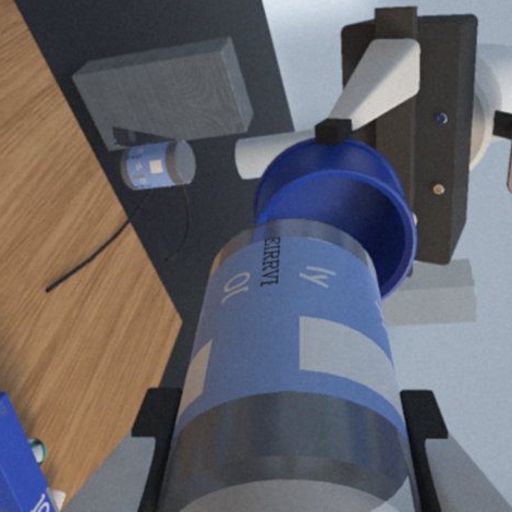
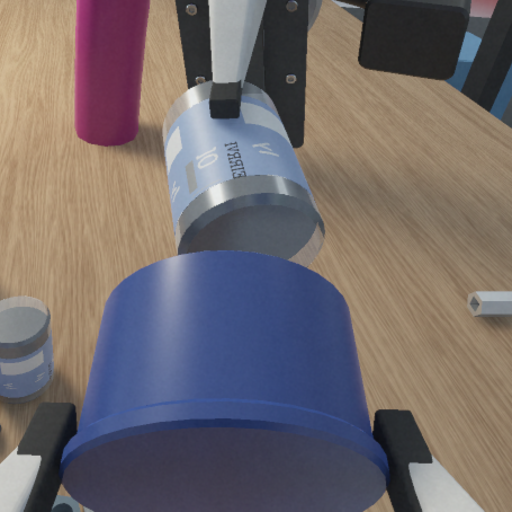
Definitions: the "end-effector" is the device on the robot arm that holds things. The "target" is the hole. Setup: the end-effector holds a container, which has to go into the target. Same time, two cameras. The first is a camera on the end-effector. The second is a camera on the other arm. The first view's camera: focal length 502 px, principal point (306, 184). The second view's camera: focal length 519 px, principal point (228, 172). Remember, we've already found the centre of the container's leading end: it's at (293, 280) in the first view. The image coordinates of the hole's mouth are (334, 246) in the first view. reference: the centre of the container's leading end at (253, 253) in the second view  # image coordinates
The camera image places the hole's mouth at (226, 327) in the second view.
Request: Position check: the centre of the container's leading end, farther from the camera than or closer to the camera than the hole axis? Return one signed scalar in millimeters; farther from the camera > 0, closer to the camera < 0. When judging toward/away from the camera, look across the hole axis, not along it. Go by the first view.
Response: -7.3

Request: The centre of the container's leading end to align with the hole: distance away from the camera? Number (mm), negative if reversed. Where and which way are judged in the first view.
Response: 7.3

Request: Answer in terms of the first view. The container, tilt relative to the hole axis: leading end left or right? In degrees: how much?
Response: right, 1°

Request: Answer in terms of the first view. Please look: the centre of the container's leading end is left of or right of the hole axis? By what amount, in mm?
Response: left, 12.0 mm

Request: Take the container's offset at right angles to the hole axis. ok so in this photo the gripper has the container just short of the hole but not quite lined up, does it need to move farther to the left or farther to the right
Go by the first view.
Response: farther to the right

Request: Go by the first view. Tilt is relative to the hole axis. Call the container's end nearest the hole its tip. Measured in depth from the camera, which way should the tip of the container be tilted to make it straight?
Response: Away from the camera

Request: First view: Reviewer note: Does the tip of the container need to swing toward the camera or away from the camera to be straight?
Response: The tip needs to swing 10° away from the camera.
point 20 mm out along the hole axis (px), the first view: (340, 281)
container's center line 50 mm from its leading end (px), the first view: (290, 491)
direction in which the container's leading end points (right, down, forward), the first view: [-0.01, -0.52, 0.86]
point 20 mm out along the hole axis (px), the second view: (227, 252)
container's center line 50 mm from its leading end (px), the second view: (223, 140)
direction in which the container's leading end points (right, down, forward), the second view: [0.17, 0.65, -0.74]
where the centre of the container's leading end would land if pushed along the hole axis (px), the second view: (257, 357)
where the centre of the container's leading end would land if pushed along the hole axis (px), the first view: (293, 228)

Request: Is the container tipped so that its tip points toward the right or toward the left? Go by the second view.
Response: Its tip points toward the right.

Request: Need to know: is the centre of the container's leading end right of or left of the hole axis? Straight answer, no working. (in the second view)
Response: right

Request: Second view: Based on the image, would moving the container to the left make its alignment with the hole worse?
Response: No
